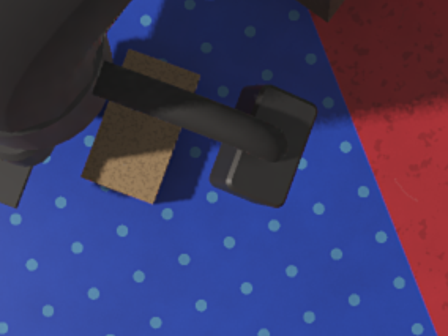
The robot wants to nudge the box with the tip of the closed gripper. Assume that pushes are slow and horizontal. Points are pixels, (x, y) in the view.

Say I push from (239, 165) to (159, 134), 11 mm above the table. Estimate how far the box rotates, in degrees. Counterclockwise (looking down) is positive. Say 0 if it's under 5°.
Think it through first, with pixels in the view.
In the view, it goes mostly left.
The center of mass is at (141, 127).
The push's line passes through the center of mass.
Pushing left, through the center of mass, slides it with almost no turn.
Answer: 0
